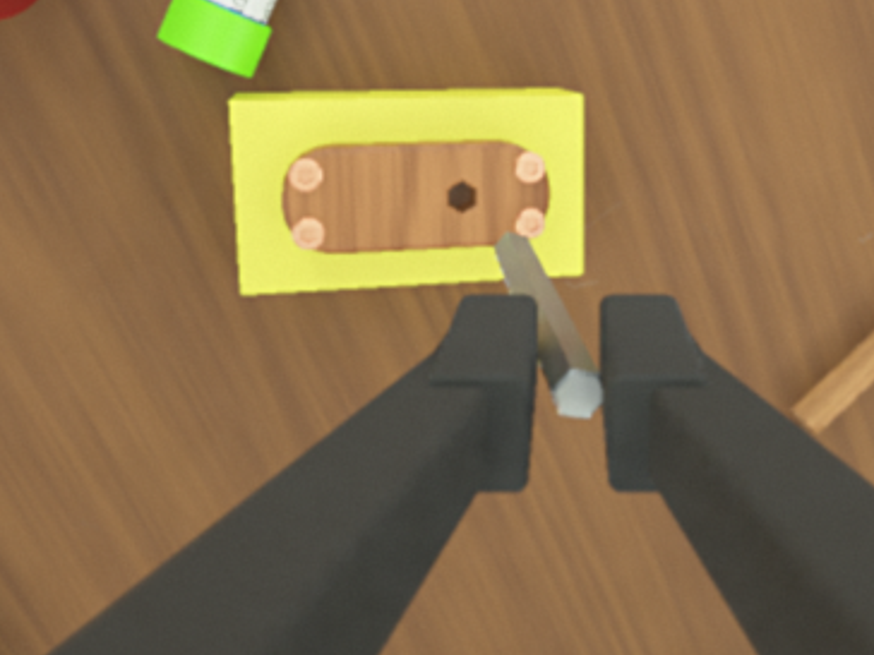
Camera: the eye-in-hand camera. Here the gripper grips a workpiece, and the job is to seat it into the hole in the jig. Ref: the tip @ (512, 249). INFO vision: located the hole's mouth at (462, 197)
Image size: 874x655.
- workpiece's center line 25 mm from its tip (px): (535, 300)
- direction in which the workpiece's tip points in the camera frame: [-0.19, -0.28, 0.94]
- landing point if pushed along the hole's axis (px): (462, 197)
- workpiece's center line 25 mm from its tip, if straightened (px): (544, 283)
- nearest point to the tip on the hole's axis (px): (512, 249)

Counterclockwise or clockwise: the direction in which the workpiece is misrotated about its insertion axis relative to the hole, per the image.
counterclockwise

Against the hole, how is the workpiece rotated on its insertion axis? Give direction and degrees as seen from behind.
Anticlockwise 17°

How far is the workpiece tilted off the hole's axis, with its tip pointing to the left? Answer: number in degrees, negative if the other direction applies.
-3
